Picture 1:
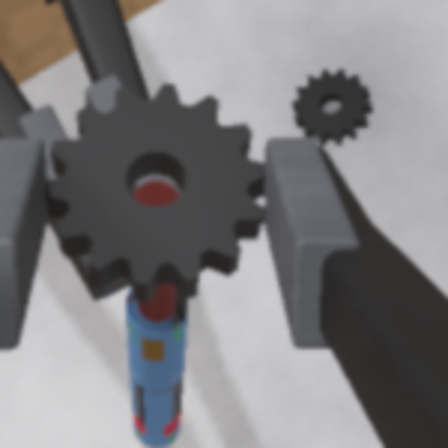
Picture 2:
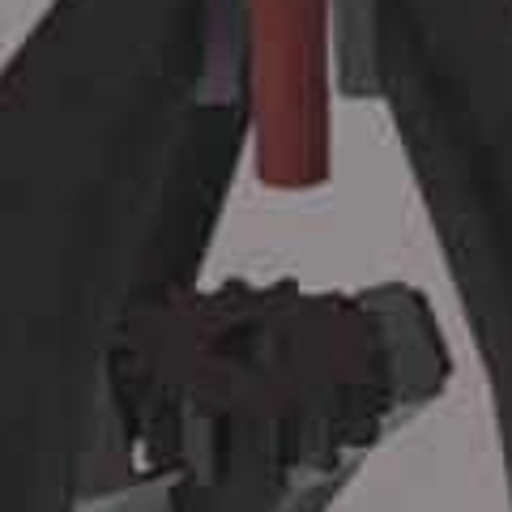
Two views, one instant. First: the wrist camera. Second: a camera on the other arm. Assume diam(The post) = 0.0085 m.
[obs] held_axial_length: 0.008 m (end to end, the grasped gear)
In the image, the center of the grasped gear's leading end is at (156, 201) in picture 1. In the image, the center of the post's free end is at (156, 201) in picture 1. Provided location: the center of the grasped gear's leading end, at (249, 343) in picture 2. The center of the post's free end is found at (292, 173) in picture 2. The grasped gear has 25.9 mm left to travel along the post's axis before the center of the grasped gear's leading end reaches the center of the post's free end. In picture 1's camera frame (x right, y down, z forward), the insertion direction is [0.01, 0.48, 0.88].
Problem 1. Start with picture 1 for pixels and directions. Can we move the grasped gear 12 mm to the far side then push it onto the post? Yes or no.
Yes. It's already straight, so go ahead.
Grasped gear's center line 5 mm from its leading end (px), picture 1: (156, 187)
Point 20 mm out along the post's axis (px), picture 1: (156, 149)
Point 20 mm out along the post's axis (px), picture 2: (296, 343)
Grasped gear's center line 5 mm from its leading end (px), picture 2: (250, 382)
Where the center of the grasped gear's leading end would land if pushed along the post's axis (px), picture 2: (244, 135)
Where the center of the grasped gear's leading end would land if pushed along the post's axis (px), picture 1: (156, 264)
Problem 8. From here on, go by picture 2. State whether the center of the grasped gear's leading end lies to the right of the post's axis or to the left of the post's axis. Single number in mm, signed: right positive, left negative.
-5
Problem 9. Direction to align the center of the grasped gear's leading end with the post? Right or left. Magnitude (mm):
5 mm right
